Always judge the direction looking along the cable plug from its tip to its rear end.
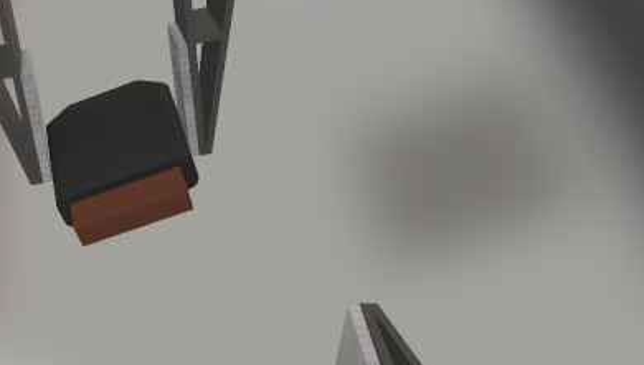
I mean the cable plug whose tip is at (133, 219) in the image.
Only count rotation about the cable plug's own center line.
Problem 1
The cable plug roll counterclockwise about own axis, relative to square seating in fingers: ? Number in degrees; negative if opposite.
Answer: 11
